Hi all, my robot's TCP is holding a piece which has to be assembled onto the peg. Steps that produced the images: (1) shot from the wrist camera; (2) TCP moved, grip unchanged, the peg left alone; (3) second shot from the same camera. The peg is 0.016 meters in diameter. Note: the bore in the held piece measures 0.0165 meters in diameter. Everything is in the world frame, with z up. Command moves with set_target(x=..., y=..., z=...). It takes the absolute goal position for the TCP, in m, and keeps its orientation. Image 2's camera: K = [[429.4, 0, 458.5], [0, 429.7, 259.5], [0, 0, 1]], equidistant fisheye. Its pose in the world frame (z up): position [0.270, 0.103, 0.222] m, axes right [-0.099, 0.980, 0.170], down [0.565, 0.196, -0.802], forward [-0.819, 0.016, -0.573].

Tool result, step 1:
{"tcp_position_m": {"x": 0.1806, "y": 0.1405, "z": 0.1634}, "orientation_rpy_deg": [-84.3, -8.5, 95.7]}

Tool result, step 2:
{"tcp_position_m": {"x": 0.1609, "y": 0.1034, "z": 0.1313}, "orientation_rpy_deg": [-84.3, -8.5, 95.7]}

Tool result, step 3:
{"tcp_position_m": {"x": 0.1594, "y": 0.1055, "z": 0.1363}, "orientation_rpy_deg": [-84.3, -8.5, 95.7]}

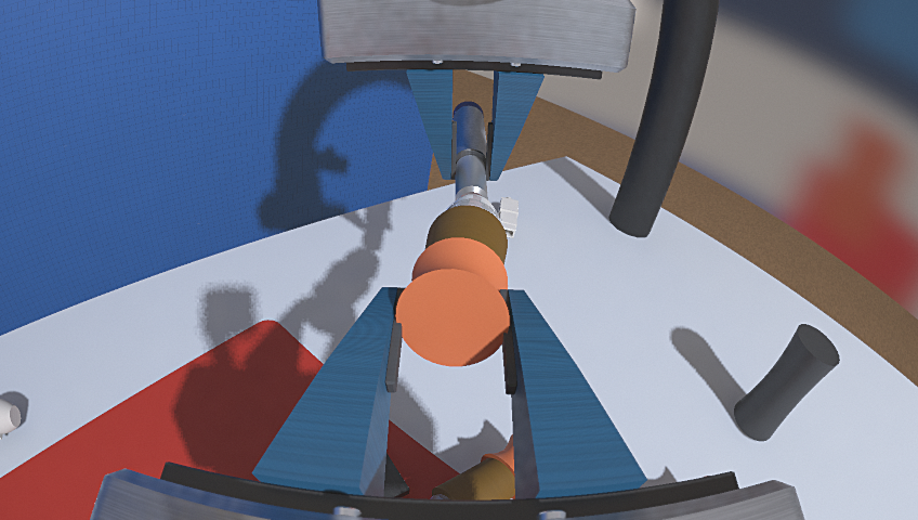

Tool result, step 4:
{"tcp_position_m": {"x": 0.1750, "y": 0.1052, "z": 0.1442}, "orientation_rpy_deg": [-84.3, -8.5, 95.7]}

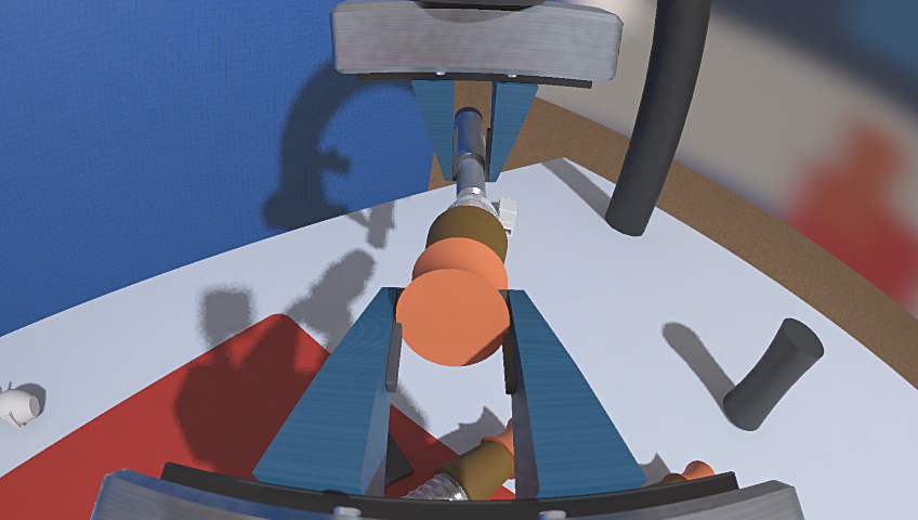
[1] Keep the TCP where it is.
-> set_target(x=0.1750, y=0.1052, z=0.1442)
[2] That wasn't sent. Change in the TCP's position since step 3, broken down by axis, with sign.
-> {"x": 0.0156, "y": -0.0003, "z": 0.0079}
